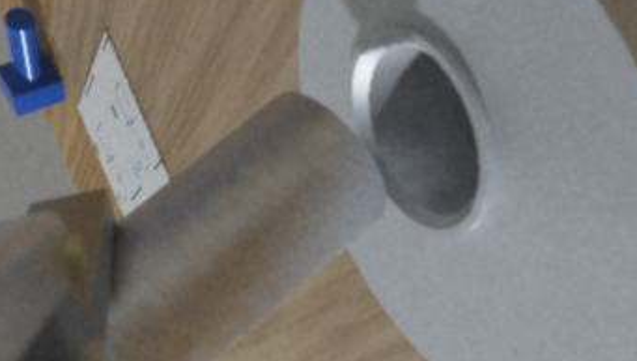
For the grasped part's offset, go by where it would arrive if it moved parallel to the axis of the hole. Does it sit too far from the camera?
Yes.
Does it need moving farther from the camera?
No.
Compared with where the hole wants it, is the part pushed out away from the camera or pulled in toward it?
Pushed out
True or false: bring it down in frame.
True
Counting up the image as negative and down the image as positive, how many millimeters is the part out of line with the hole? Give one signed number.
-1.6 mm
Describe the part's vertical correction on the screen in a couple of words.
Move it down
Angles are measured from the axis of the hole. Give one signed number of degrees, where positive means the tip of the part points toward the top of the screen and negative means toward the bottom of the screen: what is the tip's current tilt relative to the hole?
17
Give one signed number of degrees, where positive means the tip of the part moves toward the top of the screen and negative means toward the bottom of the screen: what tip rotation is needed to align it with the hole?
-17
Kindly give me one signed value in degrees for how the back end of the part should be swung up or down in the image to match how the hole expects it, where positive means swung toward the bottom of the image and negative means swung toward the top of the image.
-17°
